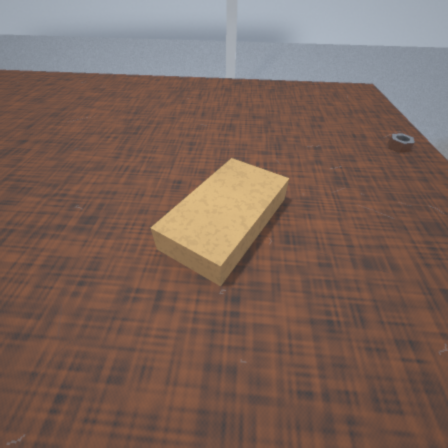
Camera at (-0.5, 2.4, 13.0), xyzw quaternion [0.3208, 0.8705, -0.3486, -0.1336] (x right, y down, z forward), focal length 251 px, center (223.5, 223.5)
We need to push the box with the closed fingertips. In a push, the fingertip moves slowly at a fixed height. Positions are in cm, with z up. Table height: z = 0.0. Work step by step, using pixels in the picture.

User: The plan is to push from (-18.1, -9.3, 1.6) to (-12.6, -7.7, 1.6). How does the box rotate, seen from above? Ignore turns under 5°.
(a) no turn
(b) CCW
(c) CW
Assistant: Center of mass: (227, 211)
Path: (286, 148) to (256, 180)
Looking along the push, its line passes 0.4 cm left of the center of mass.
That leaves almost no lever to turn it.
Answer: a
